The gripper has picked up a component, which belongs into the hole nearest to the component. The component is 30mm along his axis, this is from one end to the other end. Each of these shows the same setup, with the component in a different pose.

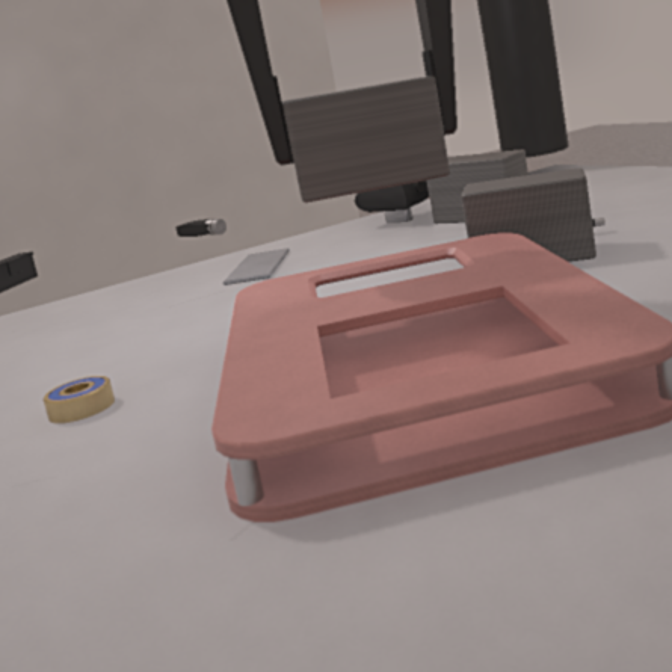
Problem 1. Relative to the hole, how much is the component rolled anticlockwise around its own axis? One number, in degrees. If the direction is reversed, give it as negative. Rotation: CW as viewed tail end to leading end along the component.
0
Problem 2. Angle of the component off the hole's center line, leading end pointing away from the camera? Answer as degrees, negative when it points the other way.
0
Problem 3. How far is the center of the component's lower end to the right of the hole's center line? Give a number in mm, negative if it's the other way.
0
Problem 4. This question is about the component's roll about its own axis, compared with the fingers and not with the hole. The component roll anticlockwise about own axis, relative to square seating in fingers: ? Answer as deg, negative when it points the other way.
0
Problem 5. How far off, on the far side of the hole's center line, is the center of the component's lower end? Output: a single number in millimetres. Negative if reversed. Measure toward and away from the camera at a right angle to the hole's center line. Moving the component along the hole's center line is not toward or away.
0
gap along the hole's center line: 28 mm

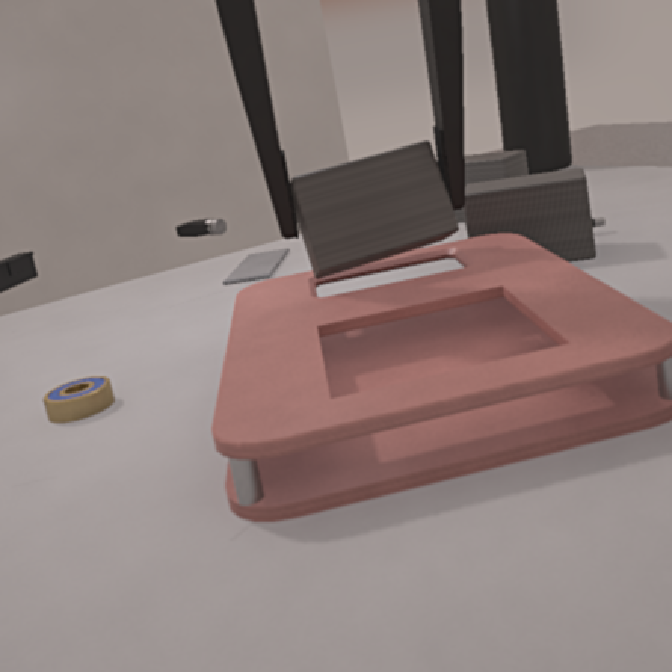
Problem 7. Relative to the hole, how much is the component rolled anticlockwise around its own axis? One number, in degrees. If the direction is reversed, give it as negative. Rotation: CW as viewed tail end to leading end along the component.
5
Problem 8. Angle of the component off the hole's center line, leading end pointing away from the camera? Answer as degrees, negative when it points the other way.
-17
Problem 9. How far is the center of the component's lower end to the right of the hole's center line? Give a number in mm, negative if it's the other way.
0
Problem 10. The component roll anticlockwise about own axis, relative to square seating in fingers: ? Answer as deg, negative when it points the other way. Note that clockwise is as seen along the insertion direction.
5
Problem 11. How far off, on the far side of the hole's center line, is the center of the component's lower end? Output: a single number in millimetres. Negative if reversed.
0
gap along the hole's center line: 5 mm

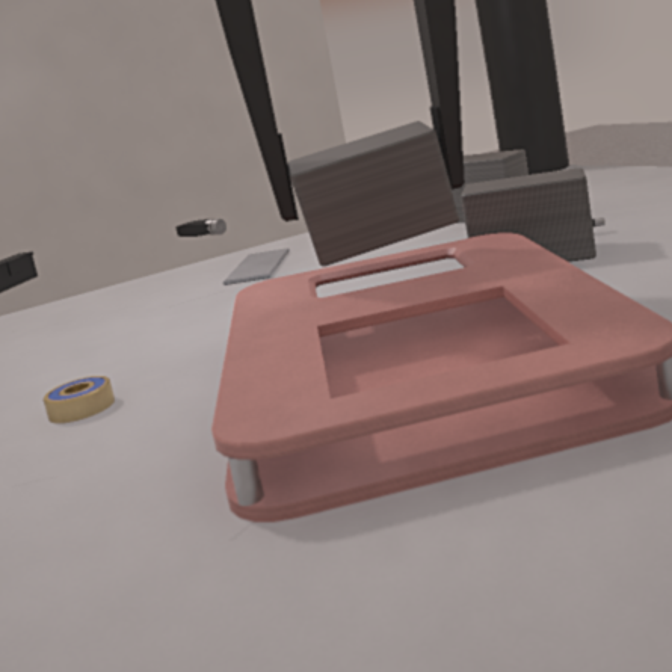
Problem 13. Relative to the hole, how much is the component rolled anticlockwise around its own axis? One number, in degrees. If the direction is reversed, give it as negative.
0
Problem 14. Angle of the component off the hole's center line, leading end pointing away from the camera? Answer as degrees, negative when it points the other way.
6
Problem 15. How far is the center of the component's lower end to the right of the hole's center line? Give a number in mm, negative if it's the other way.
1
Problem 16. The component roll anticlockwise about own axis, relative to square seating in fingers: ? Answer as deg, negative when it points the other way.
0
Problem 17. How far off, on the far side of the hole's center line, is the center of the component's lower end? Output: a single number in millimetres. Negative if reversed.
4
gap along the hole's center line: 11 mm
